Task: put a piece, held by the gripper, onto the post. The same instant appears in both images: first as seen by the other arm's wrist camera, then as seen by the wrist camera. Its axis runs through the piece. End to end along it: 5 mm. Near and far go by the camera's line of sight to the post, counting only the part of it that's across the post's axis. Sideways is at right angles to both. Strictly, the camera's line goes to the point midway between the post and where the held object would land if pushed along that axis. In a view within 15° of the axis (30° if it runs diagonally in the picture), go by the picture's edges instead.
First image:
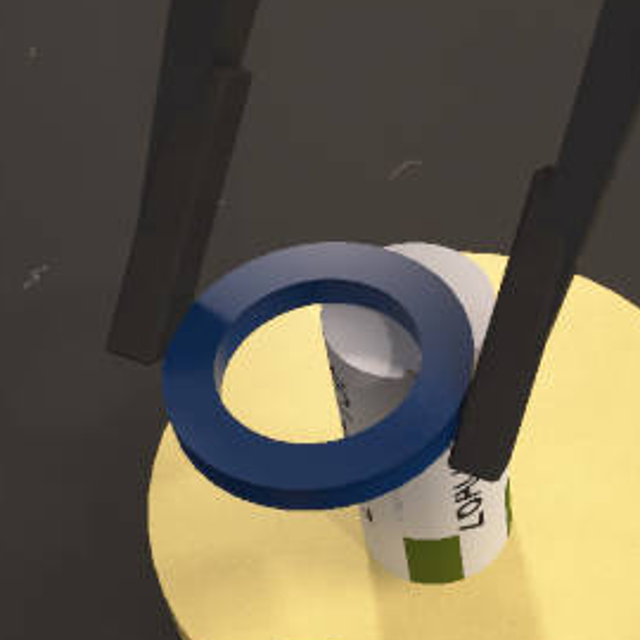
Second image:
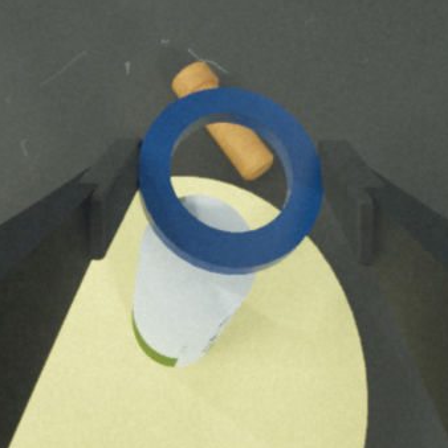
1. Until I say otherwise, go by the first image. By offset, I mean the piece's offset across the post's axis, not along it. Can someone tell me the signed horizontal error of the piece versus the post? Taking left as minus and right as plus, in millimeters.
-13 mm
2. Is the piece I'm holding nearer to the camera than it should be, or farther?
It's nearer than it should be.
